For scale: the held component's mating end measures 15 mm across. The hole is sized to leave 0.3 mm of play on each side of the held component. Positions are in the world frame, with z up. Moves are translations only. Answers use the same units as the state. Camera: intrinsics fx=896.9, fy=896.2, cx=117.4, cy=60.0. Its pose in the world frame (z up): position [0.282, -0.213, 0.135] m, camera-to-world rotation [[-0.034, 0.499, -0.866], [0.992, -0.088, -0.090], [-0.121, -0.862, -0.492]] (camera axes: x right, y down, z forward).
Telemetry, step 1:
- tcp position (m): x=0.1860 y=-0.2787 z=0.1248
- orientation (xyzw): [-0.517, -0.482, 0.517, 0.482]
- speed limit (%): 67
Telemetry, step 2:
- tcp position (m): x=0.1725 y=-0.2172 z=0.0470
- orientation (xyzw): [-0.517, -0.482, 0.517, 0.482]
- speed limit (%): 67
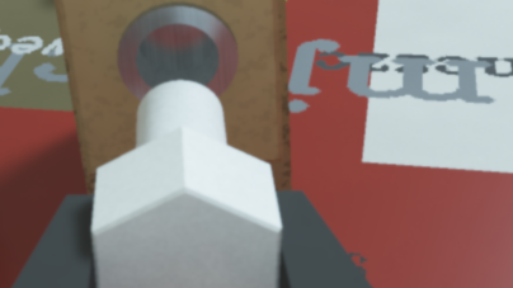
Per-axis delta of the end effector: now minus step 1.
x=-0.0135 y=0.0615 z=-0.0778

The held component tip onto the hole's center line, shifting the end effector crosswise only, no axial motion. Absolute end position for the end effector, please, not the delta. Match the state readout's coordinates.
x=0.1725 y=-0.2170 z=0.0494

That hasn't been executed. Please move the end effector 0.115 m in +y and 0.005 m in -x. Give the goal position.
x=0.1675 y=-0.1022 z=0.0470
